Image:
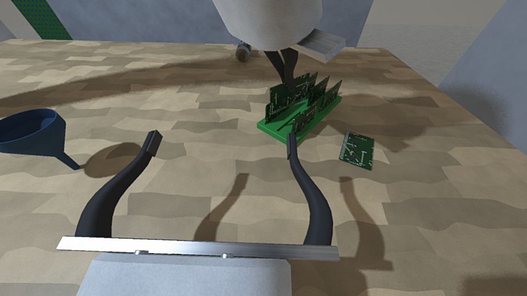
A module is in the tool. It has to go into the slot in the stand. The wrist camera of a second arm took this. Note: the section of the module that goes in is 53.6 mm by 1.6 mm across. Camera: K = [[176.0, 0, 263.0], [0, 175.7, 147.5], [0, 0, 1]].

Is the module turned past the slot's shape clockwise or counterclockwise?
clockwise
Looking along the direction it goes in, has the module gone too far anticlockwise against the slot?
No
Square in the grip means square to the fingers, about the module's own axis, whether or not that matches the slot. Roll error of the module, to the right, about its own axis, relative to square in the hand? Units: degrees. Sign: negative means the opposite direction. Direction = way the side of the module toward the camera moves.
-1
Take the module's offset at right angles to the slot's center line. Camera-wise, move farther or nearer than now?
Farther
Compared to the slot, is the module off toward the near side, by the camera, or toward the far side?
Toward the near side, 4 mm.
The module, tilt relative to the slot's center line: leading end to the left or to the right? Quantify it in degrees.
right, 4 degrees
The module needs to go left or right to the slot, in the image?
Right
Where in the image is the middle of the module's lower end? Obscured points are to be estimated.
(288, 106)
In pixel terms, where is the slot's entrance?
(289, 120)
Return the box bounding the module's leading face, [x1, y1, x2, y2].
[270, 98, 305, 114]
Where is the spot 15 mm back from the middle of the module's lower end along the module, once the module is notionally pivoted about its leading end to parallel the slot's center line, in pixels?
(290, 95)
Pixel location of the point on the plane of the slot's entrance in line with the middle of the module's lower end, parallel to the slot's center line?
(286, 122)
